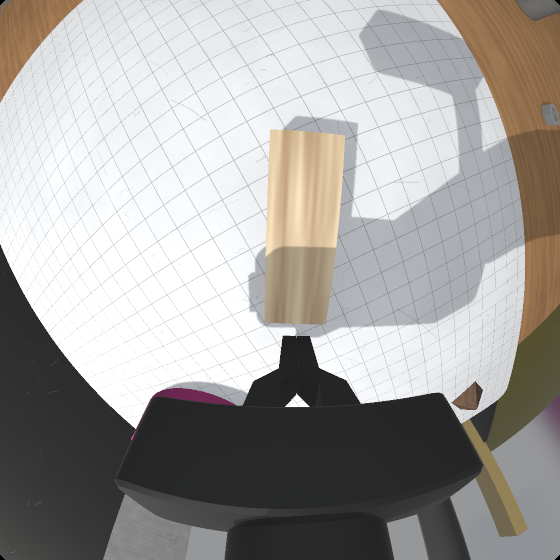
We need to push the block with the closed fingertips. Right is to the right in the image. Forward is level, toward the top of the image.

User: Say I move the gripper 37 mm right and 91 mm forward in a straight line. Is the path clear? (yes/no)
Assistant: no
